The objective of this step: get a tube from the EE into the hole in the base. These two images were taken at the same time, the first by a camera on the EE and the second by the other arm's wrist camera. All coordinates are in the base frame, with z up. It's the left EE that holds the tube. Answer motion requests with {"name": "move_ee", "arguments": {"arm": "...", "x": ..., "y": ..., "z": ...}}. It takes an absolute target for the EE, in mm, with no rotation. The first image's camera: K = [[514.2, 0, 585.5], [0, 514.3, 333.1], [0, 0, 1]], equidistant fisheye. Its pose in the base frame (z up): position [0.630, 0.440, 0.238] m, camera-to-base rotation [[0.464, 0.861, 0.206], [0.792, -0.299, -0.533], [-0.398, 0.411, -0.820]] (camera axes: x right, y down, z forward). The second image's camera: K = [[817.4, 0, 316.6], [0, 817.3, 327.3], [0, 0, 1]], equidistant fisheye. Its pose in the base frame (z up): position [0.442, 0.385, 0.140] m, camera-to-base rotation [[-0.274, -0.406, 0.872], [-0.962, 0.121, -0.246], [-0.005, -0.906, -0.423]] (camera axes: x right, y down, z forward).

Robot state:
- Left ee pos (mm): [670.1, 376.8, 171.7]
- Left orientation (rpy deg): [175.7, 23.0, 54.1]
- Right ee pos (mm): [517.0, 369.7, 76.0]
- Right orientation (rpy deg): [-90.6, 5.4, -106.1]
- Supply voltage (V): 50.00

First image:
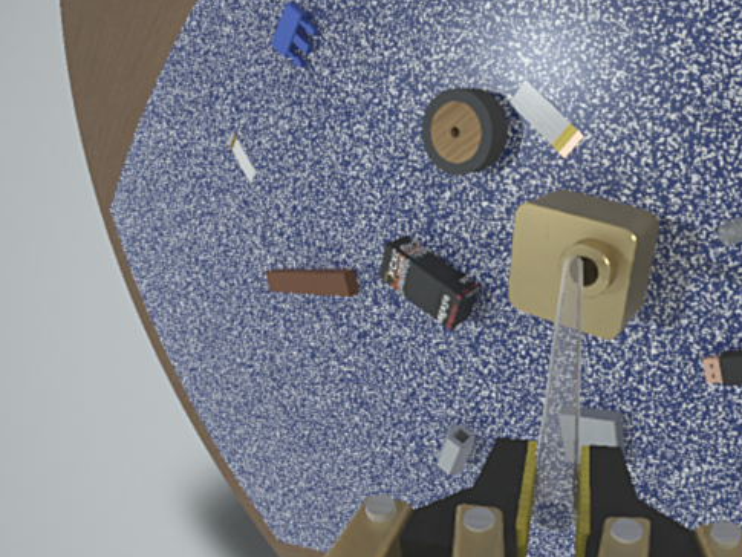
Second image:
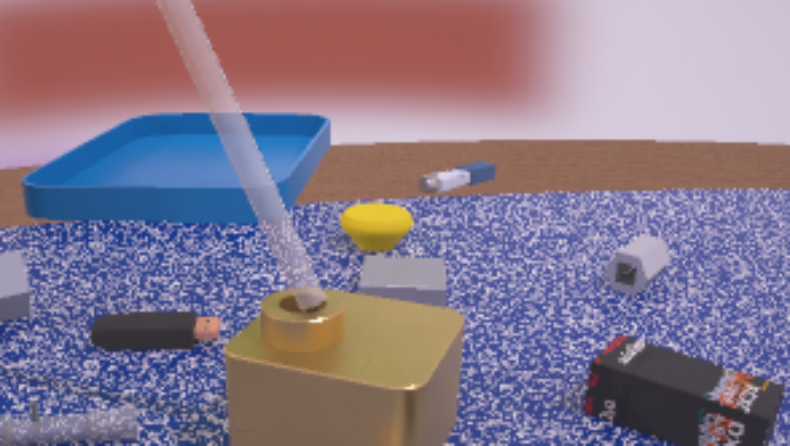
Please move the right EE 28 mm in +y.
{"name": "move_ee", "arguments": {"arm": "right", "x": 517.0, "y": 397.7, "z": 76.0}}
